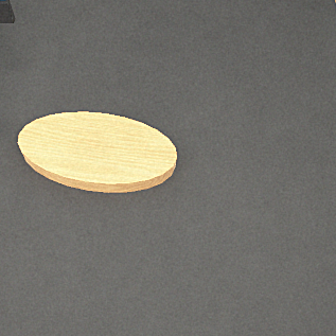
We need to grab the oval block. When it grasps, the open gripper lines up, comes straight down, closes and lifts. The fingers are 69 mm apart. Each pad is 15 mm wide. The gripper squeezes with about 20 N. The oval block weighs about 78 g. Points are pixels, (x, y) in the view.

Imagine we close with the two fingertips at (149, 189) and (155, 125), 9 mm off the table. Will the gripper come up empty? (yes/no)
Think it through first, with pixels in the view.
Way in: clear.
The fingers overlap it by 6 mm from their tips.
Width at the pads: 59 mm
Once gripped, the pads press on it about 20° from head-on.
Weight: about 78 g
Center of mass: (97, 150), 50 mm horizontally from the middle of where it's gripped
The pads can hold that.
Answer: no
